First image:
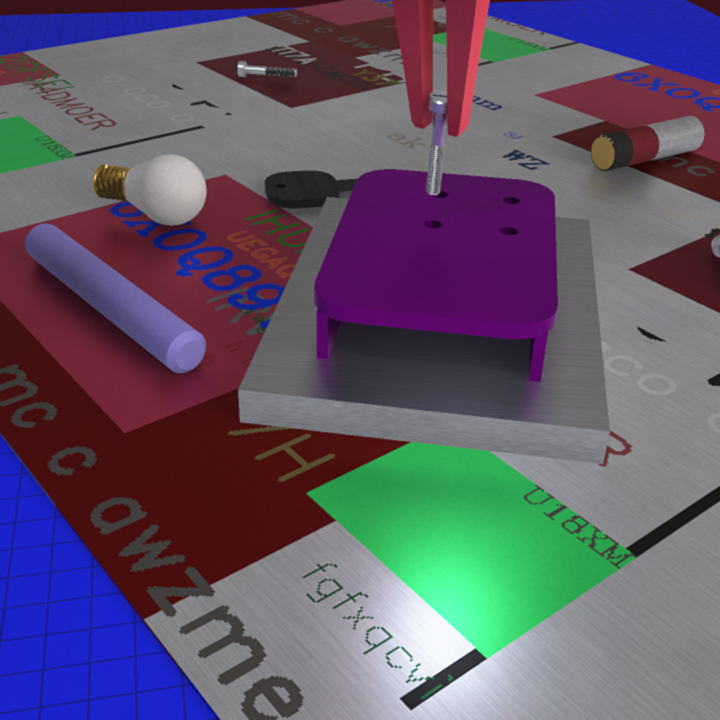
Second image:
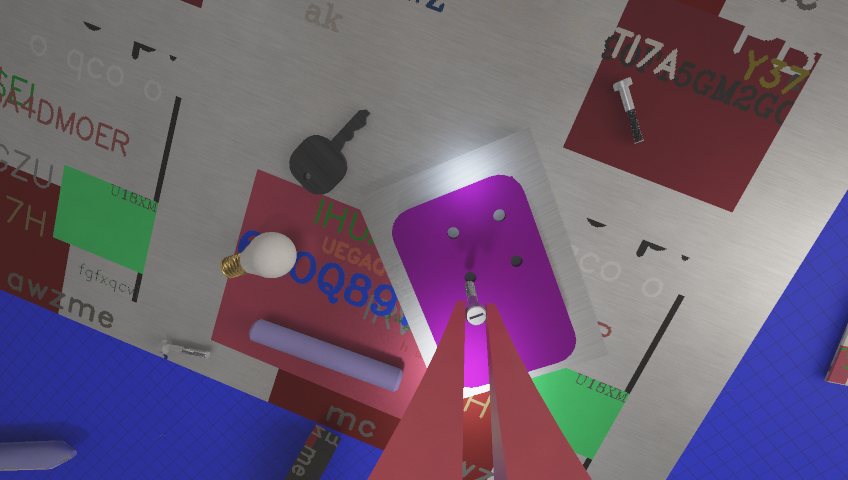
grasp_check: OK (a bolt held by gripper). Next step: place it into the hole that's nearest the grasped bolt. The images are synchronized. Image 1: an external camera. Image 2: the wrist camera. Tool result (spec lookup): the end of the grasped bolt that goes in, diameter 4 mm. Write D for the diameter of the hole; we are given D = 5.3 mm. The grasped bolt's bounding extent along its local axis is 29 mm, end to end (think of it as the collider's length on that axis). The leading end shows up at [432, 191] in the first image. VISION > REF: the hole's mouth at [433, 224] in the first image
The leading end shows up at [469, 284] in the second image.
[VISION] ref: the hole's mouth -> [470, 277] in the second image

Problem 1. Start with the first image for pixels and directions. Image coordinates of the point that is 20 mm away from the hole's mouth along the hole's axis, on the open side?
[437, 158]

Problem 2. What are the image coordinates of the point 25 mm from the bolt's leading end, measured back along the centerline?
[441, 109]

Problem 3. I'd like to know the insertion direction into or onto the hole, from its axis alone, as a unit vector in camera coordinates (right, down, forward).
[-0.02, 0.84, 0.55]

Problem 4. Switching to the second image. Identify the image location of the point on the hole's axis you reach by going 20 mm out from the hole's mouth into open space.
[470, 290]

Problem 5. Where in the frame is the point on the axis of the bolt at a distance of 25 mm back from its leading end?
[475, 311]

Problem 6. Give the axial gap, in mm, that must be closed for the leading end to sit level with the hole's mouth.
10 mm

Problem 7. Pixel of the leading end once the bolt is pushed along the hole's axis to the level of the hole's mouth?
[469, 278]

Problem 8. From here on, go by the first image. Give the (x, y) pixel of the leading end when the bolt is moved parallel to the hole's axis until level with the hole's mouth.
[430, 224]

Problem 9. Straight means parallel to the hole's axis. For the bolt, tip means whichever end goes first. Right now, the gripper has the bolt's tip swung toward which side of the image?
Left

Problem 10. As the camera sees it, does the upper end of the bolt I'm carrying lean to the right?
Yes

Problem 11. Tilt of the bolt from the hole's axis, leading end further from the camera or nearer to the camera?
further

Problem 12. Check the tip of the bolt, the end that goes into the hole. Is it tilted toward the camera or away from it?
Away from it
